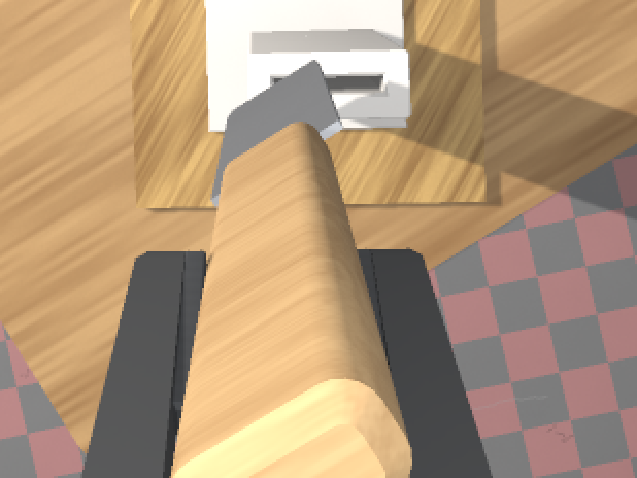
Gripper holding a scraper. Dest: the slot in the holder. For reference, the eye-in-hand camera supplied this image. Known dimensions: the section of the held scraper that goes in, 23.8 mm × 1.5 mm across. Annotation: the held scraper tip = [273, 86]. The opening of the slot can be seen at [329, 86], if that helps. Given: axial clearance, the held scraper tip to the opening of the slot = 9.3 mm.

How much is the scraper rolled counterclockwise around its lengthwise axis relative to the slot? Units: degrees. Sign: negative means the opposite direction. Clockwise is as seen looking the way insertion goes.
31
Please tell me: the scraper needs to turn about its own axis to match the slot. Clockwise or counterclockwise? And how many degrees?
Clockwise, 31 degrees
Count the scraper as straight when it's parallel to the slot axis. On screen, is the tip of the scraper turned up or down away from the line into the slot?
up
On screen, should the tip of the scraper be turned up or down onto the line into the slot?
down
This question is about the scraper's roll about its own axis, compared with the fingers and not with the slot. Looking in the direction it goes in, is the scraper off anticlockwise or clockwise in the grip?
anticlockwise
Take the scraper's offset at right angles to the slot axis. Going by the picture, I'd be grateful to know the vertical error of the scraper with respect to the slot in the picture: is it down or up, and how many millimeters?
Up, 1 mm
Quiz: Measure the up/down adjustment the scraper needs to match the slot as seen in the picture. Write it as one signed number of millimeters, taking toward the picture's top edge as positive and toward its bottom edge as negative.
-1 mm
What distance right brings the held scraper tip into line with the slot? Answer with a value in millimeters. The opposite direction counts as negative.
13
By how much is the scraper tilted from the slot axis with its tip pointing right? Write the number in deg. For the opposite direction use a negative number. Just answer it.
1
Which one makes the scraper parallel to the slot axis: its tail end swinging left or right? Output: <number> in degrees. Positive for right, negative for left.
1
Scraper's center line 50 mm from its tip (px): [275, 138]
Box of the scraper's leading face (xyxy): [233, 59, 314, 112]
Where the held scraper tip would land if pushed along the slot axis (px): [272, 80]
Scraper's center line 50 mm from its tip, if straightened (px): [280, 128]
